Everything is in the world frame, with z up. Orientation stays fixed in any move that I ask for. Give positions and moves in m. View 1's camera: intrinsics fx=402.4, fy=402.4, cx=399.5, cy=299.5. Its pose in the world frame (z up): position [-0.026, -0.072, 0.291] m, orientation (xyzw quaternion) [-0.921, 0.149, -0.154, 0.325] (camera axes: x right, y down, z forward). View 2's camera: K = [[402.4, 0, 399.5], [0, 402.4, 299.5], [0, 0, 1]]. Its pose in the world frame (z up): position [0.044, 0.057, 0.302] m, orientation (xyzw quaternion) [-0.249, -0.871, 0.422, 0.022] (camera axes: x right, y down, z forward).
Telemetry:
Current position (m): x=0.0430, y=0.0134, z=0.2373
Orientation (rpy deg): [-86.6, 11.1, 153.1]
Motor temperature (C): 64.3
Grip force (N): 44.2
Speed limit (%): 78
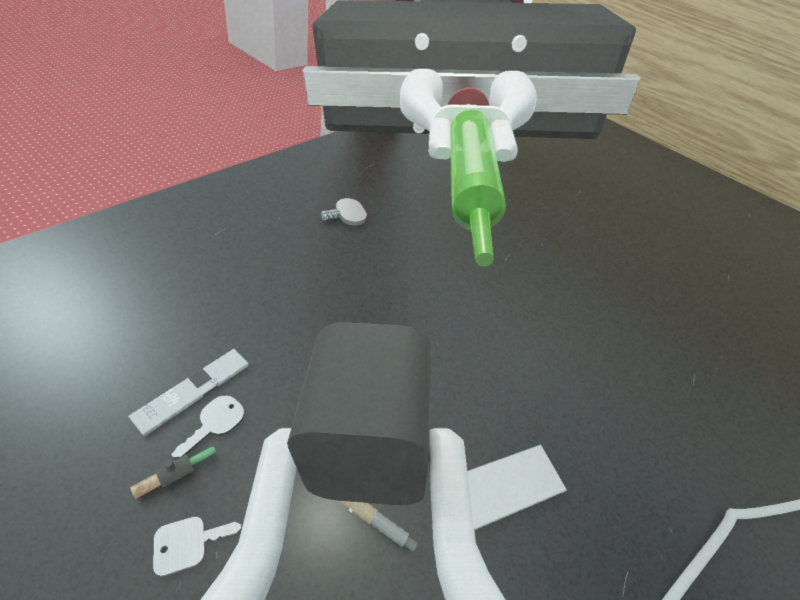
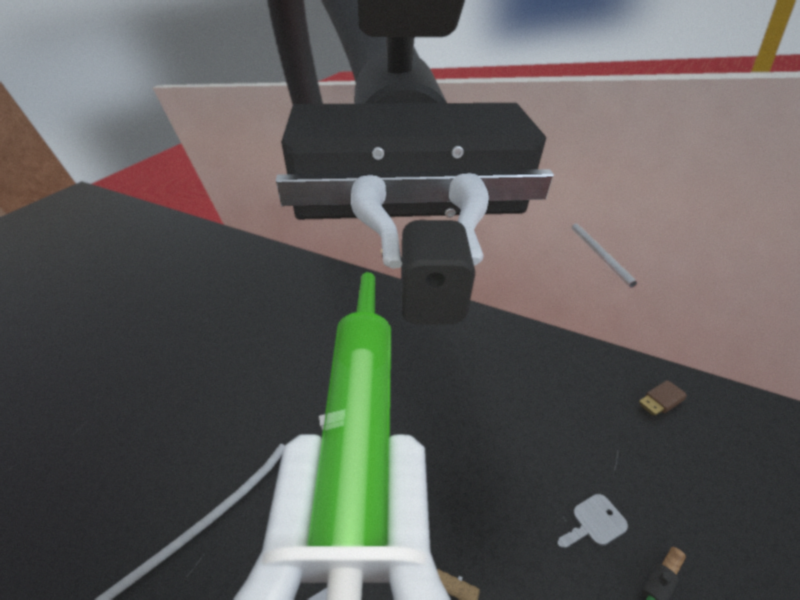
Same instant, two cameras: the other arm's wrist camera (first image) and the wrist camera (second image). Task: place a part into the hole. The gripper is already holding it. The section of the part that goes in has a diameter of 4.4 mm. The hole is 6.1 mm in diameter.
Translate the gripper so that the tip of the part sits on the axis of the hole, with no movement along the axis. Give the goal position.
x=0.0273, y=0.0205, z=0.2217
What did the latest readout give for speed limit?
78%
